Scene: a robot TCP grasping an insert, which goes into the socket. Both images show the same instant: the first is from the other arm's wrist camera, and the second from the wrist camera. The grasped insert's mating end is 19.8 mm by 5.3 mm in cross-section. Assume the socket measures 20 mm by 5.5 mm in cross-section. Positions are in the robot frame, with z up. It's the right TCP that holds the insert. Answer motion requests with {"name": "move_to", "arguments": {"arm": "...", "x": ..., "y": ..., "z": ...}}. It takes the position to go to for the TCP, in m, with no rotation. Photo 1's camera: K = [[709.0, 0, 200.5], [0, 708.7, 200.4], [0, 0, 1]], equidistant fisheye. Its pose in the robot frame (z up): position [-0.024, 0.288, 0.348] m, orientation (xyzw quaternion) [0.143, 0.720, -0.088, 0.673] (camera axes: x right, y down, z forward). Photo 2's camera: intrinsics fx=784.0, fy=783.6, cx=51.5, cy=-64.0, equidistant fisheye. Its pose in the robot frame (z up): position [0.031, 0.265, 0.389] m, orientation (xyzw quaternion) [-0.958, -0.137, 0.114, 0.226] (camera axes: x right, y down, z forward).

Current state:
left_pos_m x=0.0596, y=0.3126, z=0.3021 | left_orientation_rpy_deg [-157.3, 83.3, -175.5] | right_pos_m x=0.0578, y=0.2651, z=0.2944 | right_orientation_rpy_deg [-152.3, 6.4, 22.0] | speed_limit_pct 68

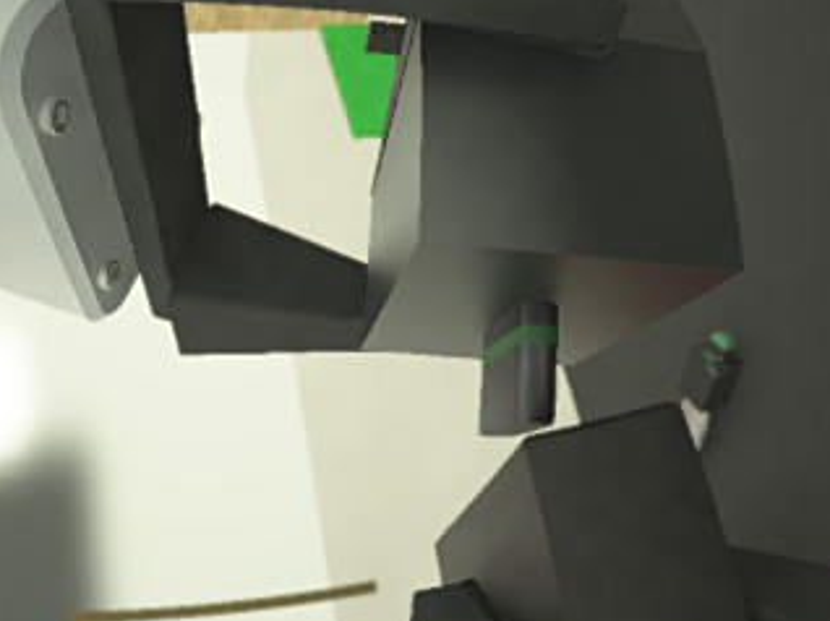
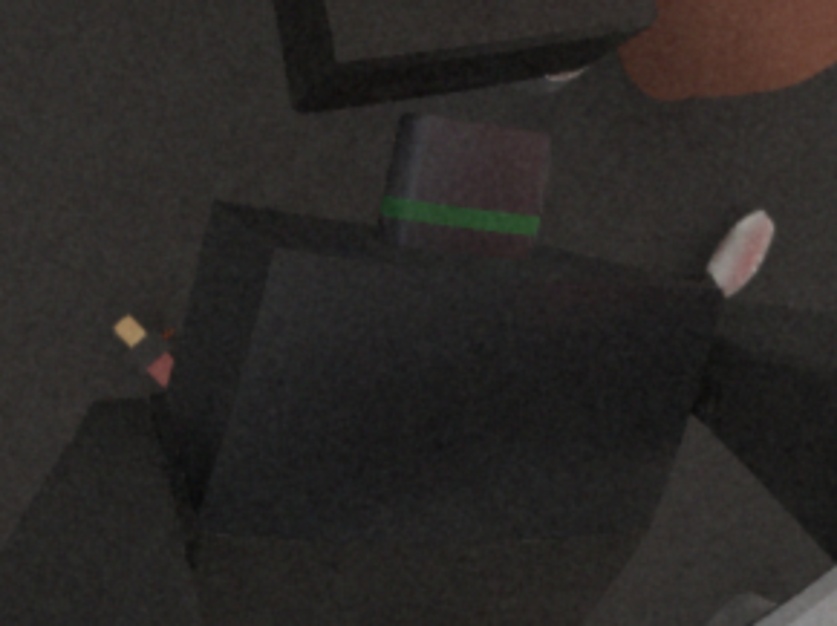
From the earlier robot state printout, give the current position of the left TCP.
x=0.0596, y=0.3126, z=0.3021

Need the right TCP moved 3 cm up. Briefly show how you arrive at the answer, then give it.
Now at x=0.0578, y=0.2651, z=0.2944
Move by x=0.0000, y=0.0000, z=0.0300
x: 0.0578 + 0.0000 = 0.0578
y: 0.2651 + 0.0000 = 0.2651
z: 0.2944 + 0.0300 = 0.3244
Final answer: {"name": "move_to", "arguments": {"arm": "right", "x": 0.0578, "y": 0.2651, "z": 0.3244}}
